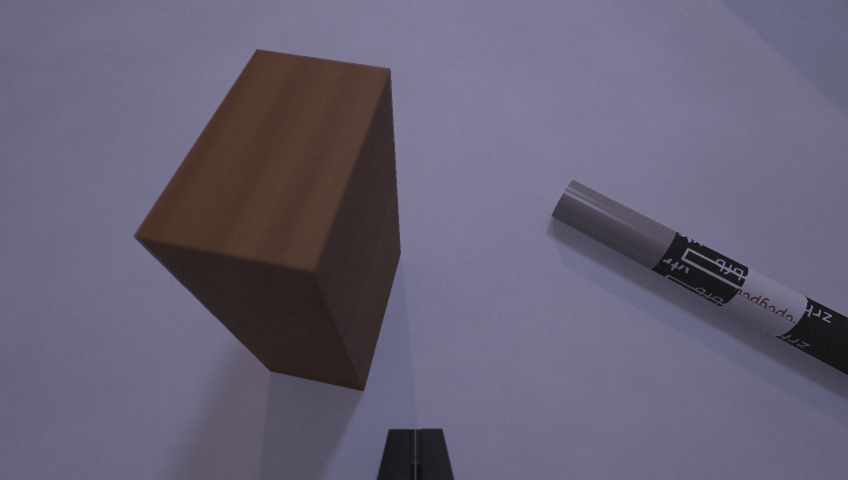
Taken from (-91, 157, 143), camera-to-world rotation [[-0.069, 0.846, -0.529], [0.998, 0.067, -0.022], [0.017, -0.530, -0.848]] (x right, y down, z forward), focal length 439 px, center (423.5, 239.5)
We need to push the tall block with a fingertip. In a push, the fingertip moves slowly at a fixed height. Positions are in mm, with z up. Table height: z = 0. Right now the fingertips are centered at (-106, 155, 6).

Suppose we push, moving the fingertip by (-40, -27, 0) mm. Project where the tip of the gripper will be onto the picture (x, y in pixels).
(344, 312)

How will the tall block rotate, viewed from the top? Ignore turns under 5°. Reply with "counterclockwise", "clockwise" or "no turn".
clockwise
